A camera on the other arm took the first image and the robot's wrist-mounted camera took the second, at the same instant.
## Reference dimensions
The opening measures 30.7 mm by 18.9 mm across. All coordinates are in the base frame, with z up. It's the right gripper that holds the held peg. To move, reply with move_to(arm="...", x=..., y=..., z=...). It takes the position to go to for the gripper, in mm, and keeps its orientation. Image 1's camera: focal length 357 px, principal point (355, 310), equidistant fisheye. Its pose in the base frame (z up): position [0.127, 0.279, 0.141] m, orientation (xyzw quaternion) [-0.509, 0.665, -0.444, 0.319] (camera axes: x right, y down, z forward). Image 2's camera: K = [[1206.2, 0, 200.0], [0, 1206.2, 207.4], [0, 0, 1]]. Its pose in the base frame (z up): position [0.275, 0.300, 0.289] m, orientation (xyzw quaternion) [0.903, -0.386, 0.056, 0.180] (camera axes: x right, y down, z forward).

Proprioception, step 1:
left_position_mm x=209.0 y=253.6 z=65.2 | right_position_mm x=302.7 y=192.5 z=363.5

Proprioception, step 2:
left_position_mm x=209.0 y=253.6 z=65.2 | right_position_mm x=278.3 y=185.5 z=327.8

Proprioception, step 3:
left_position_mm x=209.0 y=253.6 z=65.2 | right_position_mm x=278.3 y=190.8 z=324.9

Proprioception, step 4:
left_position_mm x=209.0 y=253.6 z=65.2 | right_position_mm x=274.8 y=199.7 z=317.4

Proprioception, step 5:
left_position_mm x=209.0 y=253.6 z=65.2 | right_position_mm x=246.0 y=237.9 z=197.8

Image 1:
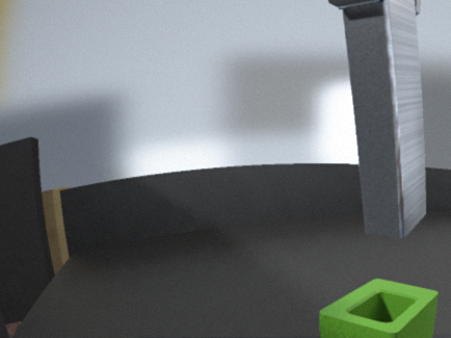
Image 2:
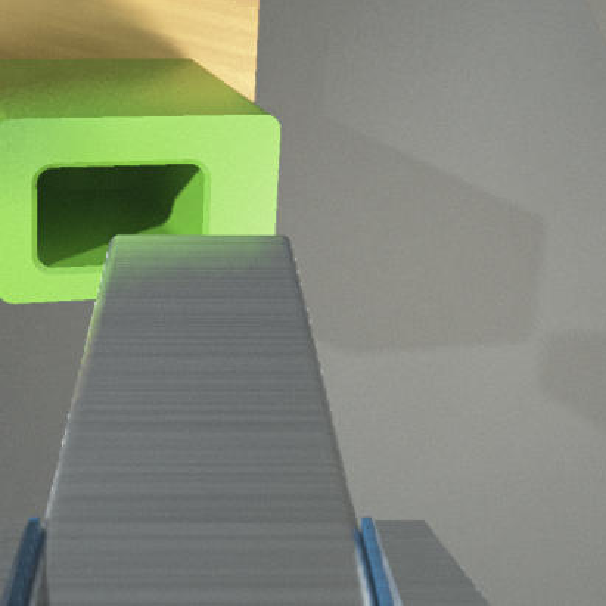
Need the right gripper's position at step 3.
x=278.3 y=190.8 z=324.9

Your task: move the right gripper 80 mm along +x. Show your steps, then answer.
Now at x=246.0 y=237.9 z=197.8
Move by x=80.0 y=0.0 z=0.0
x: 246.0 + 80.0 = 326.0
y: 237.9 + 0.0 = 237.9
z: 197.8 + 0.0 = 197.8
Answer: move_to(arm="right", x=326.0, y=237.9, z=197.8)
